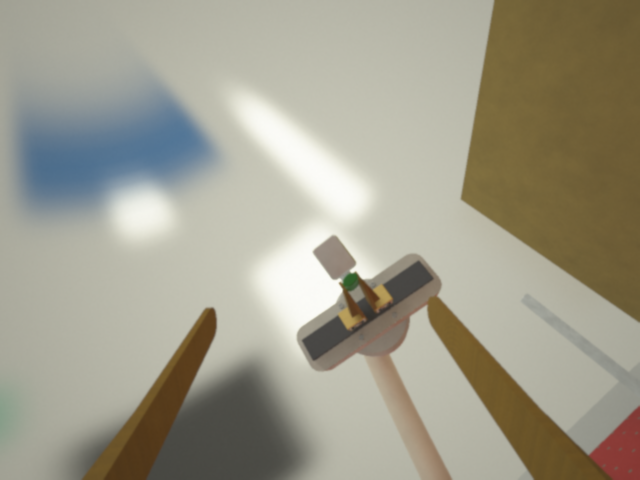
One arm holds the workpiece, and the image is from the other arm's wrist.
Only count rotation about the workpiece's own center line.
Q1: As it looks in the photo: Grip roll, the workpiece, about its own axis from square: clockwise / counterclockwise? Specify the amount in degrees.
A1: 6° counterclockwise
